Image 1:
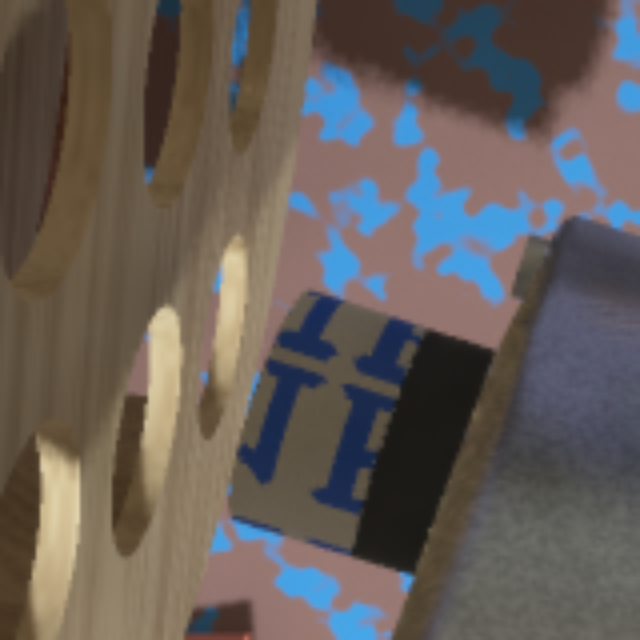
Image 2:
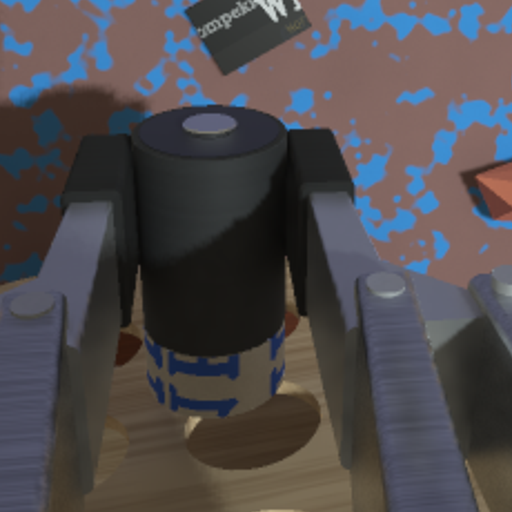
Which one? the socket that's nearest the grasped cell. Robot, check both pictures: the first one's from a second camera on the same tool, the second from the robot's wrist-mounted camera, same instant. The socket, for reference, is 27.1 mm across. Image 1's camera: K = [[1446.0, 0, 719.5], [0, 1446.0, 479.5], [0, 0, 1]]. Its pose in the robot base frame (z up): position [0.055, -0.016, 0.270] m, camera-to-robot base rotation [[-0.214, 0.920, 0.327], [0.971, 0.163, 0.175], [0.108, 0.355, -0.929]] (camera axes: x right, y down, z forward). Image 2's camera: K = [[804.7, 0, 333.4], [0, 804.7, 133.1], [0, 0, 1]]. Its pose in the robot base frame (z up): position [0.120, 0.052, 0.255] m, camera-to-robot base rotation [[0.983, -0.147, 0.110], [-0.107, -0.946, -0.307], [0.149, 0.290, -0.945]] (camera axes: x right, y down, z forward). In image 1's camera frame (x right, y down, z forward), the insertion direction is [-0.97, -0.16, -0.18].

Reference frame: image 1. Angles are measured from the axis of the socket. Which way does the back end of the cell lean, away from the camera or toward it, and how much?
Toward the camera, 2.0 degrees.
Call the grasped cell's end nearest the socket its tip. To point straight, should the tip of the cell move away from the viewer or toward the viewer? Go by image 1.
toward
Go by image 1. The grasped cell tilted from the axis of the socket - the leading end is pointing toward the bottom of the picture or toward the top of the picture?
up
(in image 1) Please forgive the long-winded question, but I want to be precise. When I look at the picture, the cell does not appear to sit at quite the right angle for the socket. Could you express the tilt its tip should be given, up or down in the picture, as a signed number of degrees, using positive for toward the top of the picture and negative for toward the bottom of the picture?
-8.4°
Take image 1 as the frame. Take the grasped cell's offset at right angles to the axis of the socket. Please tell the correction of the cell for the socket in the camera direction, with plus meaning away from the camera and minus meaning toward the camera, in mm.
+1.5 mm
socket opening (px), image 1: (148, 431)
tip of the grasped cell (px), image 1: (271, 404)
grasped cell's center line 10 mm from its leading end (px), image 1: (362, 433)
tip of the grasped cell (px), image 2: (217, 372)
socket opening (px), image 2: (252, 421)
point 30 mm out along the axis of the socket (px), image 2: (230, 285)
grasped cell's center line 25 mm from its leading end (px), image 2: (213, 258)
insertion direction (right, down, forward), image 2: [0.11, 0.95, 0.31]
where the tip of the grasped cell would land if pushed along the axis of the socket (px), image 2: (226, 425)
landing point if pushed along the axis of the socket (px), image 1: (153, 384)
